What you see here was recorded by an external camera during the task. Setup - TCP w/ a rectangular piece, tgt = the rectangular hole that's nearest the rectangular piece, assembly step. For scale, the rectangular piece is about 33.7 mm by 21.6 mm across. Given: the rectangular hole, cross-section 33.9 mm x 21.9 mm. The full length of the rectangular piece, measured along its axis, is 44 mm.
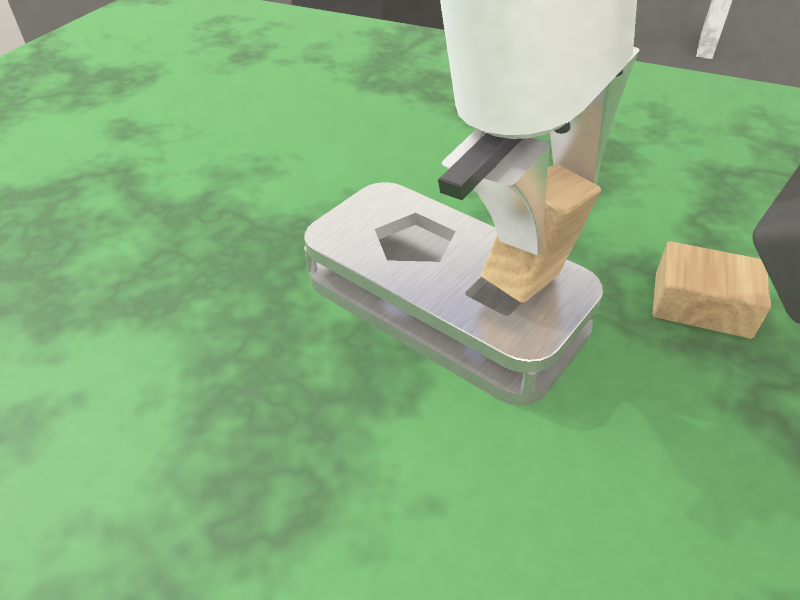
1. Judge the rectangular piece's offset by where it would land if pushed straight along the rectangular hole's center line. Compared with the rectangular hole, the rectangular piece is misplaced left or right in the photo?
Right
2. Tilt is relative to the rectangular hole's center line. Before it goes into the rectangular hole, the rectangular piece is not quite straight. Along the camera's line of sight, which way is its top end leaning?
Away from the camera
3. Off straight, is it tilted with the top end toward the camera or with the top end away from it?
Top away
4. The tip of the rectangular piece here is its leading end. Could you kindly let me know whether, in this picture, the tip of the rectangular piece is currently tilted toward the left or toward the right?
The tip is tilted toward the left.
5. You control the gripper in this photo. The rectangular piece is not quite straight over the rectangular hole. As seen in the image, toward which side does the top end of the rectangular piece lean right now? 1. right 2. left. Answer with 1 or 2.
1
